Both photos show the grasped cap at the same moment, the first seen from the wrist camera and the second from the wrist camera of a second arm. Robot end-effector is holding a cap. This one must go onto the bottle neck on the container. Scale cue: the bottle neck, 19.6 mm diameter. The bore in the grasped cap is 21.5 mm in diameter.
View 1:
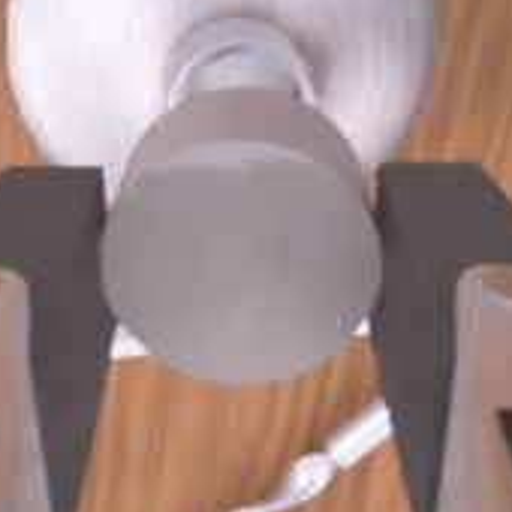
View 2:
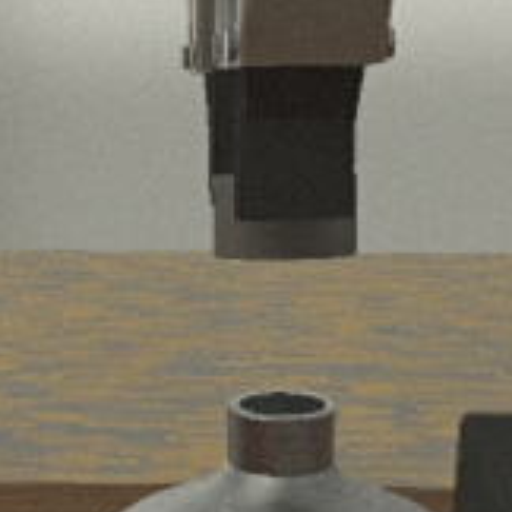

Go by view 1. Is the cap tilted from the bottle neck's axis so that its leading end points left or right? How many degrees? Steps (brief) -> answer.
Leading end at (243, 202)
10 mm back along its center line: (240, 249)
If it were straight, that would be at (253, 248)
The difference has a component of 12.3 px left
At about 10.65 px/mm, that's 12.3 / 10.65 = 1.2 mm
Its tail end leans asin(1.2 / 10) = 7° that way, so its leading end points right
Final answer: right, 7 deg
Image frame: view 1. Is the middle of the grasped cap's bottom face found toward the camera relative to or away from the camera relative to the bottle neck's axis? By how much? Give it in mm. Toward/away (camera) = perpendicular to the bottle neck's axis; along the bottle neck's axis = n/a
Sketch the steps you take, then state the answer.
View 1: leading end at (243, 202), bottle neck at (243, 114)
View 2: leading end at (284, 255), bottle neck at (282, 404)
Let g be the gap along the axis, d the offset away from view 1's camera, and s the offset to the right in view 1
s ≈ -2.4 mm
In view 1 it looks 8.7 mm out along the axis: 0.36 g + 0.93 d + 0.03 s = 8.7
In view 2 it looks 26.3 mm out along the axis: 0.96 g - 0.1 d - 0.25 s = 26.3
Solving: g = 26.7 mm, d = -0.9 mm
Final answer: toward, 0.9 mm
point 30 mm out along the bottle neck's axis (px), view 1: (271, 218)
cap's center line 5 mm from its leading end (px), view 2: (284, 226)
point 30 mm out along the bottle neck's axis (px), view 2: (285, 238)
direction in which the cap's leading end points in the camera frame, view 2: [0.02, 0.97, 0.23]
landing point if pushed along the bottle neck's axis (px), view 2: (281, 400)
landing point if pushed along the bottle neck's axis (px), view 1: (224, 112)
